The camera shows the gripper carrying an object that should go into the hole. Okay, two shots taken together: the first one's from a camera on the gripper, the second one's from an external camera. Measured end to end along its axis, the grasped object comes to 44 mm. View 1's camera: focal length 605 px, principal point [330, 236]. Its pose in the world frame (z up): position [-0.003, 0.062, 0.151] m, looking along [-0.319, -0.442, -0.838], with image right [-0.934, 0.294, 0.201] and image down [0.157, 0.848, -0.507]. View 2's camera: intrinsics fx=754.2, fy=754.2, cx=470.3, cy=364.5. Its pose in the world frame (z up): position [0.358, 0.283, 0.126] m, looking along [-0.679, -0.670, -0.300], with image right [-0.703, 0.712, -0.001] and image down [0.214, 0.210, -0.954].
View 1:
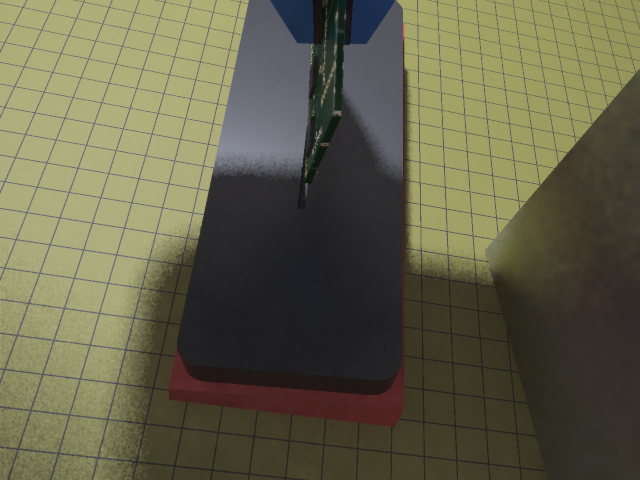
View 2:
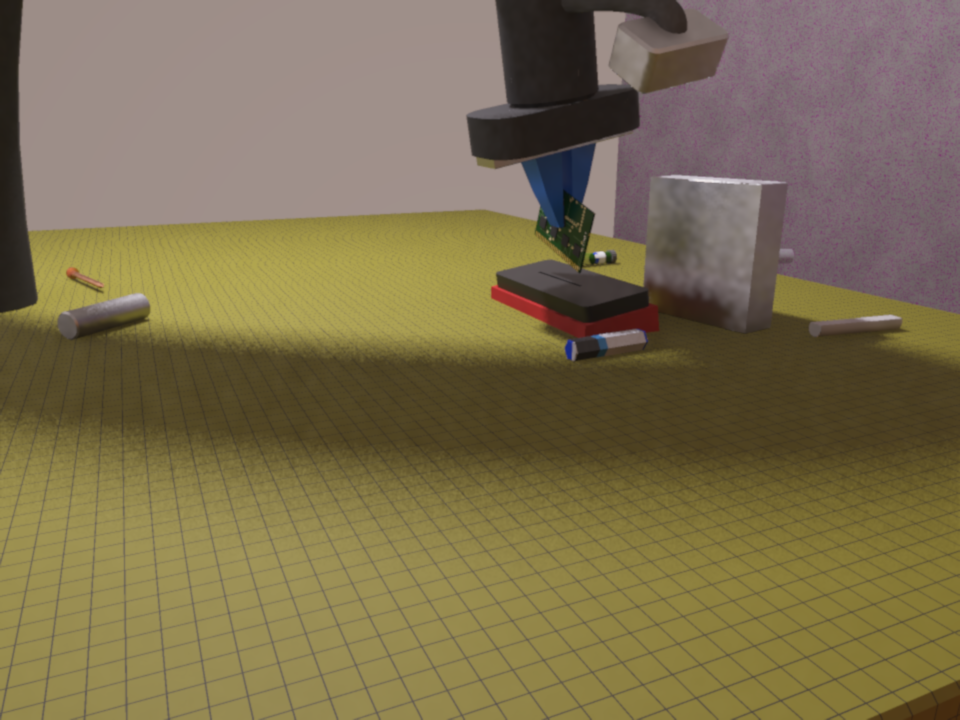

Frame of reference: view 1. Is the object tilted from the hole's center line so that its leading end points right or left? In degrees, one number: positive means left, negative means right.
6
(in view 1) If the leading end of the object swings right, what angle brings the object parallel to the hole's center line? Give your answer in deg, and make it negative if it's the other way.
6
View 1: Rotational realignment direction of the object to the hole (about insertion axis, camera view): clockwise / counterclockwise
clockwise
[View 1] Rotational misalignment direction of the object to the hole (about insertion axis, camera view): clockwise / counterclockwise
counterclockwise
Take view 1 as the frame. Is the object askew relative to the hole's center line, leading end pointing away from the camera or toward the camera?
Away
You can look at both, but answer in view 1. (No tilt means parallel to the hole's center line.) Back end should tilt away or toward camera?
away
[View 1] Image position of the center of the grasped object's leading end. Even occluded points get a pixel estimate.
[312, 74]
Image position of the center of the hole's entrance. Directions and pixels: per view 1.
[310, 123]
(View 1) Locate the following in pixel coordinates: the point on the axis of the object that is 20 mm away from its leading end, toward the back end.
[324, 33]
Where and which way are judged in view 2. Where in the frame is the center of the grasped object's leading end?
[556, 253]
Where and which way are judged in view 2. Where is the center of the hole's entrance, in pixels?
[559, 278]
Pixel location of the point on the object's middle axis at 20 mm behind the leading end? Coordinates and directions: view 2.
[562, 227]
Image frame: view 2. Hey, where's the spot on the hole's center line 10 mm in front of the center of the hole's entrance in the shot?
[557, 264]
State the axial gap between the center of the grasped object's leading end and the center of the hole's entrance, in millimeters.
18.2
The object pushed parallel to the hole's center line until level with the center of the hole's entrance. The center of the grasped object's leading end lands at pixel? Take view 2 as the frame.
[559, 278]
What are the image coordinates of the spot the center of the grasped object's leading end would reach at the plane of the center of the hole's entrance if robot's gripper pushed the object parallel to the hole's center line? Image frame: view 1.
[310, 123]
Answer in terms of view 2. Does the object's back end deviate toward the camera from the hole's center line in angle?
Yes
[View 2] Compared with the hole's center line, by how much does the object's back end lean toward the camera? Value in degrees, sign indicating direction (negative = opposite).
15
